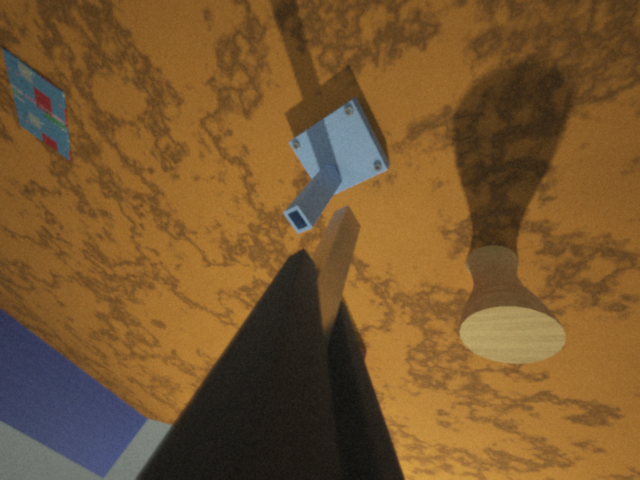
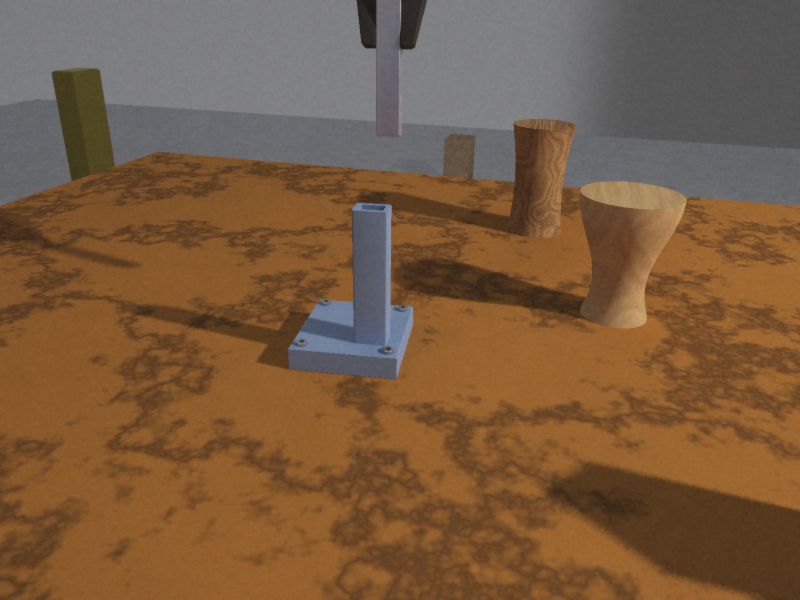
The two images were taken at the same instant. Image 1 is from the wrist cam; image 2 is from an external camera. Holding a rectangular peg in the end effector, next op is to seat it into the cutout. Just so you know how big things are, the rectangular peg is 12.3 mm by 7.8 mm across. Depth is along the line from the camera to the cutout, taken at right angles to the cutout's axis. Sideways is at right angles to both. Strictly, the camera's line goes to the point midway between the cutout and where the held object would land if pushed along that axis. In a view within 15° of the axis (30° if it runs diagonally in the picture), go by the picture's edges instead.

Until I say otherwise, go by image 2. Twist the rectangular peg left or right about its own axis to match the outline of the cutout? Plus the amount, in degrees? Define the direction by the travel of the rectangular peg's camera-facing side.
0°
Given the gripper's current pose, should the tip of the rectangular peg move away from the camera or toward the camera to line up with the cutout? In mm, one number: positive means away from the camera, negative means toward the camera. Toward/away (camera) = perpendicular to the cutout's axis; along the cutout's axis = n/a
-44
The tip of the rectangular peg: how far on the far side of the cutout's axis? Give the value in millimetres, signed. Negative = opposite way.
44
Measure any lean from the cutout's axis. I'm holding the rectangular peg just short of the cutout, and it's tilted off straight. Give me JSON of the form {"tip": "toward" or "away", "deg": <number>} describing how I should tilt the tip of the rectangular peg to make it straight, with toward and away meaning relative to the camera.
{"tip": "away", "deg": 6}
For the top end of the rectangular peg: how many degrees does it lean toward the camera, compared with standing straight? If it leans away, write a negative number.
-6°
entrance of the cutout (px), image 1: [297, 220]
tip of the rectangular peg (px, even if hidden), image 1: [347, 218]
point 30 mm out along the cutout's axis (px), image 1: [276, 248]
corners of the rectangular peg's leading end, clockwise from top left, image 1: [335, 211], [348, 205], [359, 225], [347, 230]
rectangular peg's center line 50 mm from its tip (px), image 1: [320, 291]
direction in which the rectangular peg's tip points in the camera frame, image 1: [0.26, -0.52, 0.81]
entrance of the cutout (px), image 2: [371, 207]
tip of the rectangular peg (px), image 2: [388, 136]
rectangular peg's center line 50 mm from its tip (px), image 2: [389, 34]
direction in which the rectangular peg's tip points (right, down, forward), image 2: [-0.01, 0.95, 0.31]
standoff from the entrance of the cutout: 26 mm
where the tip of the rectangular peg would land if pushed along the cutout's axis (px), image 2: [388, 184]
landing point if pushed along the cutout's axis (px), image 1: [359, 194]
